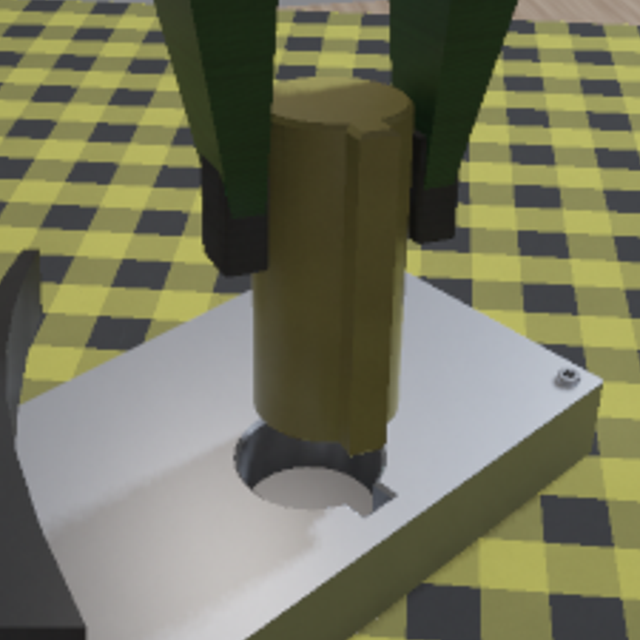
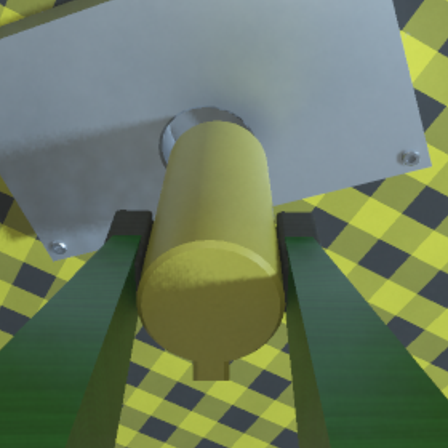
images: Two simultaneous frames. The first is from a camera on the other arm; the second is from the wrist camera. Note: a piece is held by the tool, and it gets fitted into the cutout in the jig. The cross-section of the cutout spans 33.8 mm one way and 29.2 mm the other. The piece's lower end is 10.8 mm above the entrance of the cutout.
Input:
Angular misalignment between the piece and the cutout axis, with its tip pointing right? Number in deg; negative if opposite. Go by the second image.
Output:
-2
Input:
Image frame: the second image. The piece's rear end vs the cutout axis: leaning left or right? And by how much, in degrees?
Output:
right, 2°
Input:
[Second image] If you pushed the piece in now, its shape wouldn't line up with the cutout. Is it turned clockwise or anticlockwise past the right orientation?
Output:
It's turned clockwise past it.
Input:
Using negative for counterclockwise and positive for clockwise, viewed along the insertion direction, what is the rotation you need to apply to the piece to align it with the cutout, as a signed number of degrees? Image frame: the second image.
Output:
-20°
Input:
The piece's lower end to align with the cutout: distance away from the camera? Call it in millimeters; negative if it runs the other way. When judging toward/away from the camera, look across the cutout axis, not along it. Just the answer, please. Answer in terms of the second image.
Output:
2
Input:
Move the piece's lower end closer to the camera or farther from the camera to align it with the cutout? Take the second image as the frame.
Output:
farther
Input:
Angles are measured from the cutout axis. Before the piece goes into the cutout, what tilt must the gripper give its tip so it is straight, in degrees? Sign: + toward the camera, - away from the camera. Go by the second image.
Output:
+7°
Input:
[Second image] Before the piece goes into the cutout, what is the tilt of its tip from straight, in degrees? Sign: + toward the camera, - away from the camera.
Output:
-7°
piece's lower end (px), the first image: [326, 405]
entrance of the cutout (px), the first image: [310, 455]
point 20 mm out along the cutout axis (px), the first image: [311, 377]
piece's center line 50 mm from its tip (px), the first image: [331, 170]
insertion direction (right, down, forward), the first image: [-0.01, 0.83, 0.55]
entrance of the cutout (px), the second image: [207, 150]
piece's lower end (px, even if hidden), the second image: [217, 165]
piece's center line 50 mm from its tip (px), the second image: [212, 266]
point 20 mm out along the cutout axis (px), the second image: [201, 186]
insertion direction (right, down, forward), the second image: [0.07, -0.45, 0.89]
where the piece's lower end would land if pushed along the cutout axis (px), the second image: [220, 146]
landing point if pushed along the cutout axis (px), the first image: [325, 445]
